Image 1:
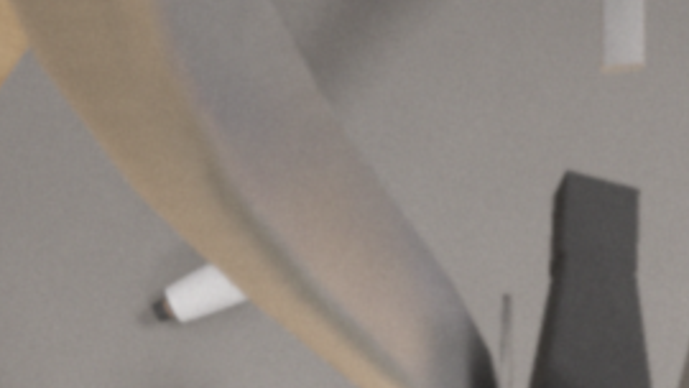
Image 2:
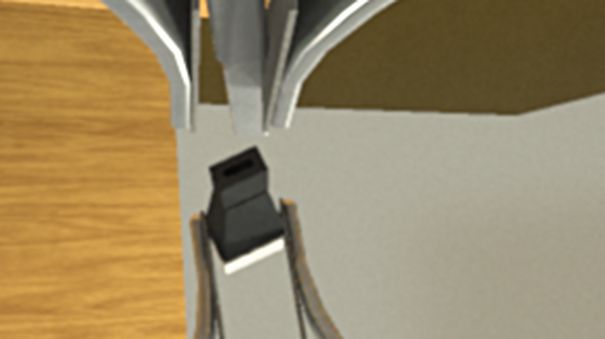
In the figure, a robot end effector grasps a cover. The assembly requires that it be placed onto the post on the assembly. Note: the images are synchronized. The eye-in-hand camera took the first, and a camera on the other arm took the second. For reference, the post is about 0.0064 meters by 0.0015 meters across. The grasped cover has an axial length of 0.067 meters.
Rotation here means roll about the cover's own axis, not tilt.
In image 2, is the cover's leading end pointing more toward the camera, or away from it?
toward

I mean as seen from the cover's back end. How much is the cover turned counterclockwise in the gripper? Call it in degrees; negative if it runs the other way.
-17

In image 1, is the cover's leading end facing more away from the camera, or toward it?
away
